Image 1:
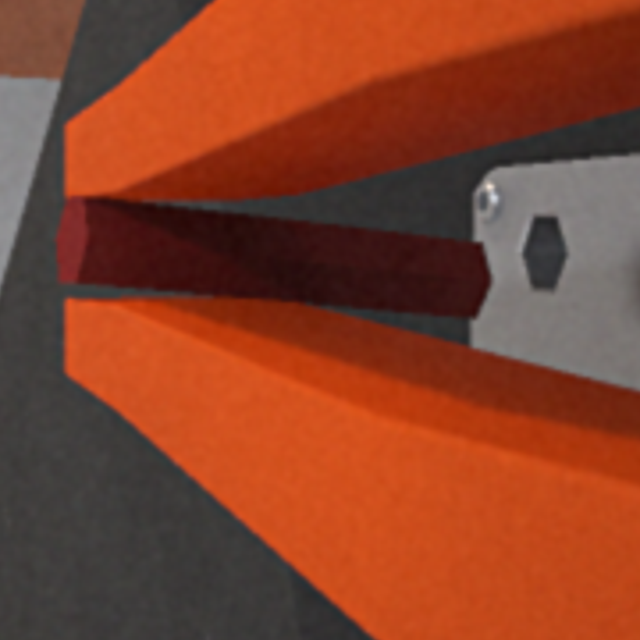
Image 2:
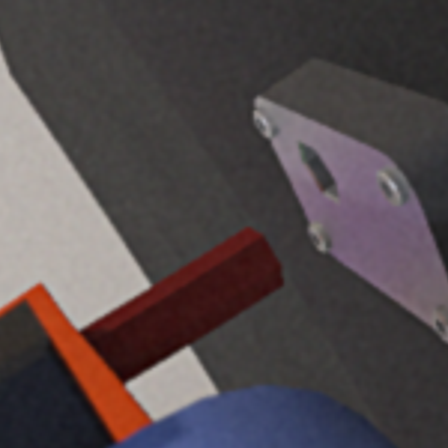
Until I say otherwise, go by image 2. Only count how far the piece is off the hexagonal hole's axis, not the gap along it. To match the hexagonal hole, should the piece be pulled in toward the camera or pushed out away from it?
Pushed out
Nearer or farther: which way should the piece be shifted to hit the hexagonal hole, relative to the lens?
Farther
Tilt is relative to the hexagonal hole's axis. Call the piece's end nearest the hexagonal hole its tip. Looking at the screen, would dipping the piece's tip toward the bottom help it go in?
No
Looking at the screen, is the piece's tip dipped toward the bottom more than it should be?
Yes
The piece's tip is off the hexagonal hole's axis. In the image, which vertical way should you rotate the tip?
Up
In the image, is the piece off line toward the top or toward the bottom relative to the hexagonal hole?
Toward the bottom
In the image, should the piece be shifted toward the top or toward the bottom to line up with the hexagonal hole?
Toward the top
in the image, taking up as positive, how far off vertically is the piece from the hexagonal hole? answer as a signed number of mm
-6.8 mm
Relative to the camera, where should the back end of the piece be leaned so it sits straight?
Away from the camera
